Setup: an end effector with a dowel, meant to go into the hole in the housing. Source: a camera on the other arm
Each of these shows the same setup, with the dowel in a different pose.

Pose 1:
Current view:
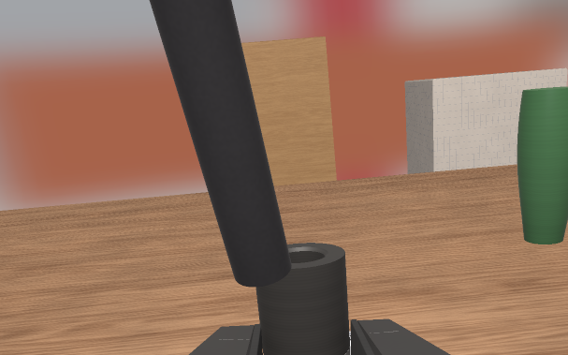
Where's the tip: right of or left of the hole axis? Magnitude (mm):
Left, 7.5 mm
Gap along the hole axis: 2.6 mm

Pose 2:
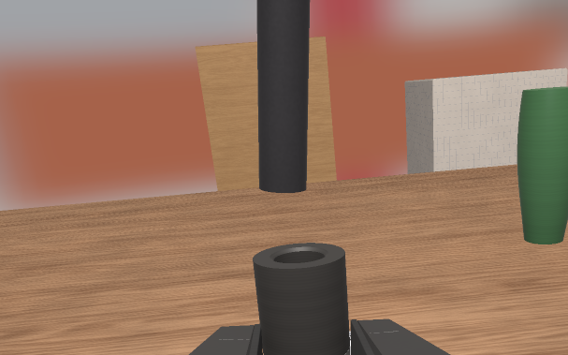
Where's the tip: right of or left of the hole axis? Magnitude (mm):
Left, 2.3 mm
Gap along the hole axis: 13.2 mm

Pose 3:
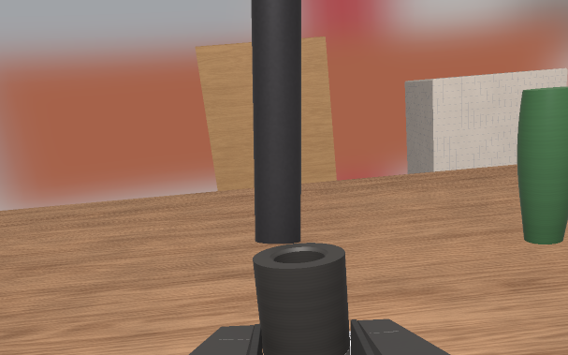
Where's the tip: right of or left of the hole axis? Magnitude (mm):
Left, 4.5 mm
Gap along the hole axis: 0.9 mm

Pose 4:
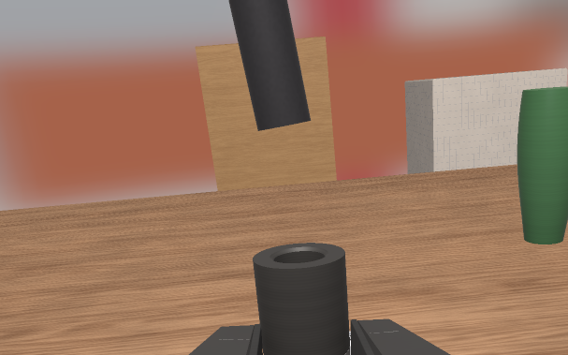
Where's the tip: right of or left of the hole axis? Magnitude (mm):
Left, 0.8 mm
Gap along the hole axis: 27.3 mm

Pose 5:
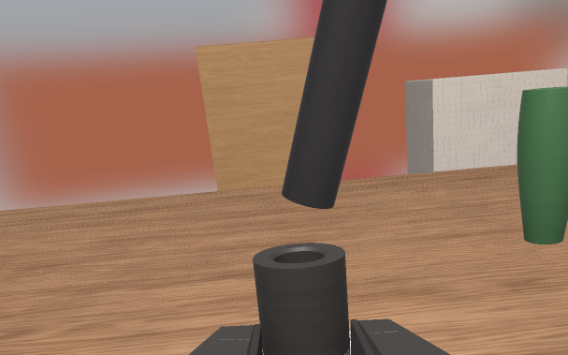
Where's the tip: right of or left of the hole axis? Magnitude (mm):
Right, 2.8 mm
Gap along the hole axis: 13.3 mm

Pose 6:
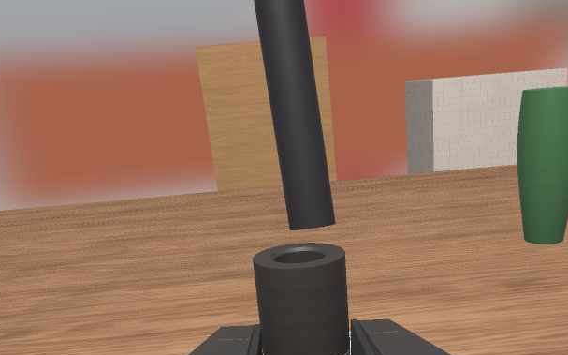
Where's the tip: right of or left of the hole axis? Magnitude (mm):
Right, 3.6 mm
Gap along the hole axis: 4.1 mm

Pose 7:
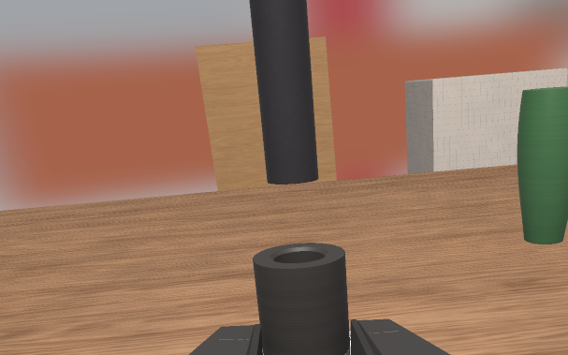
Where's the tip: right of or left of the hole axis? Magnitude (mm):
0.0 mm
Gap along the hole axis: 16.2 mm

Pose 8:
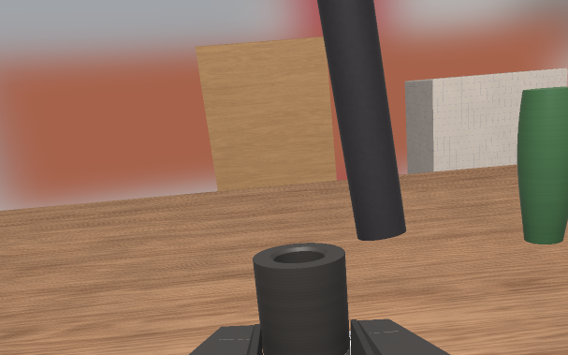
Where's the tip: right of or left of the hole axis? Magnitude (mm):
Right, 18.3 mm
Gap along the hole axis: 3.4 mm
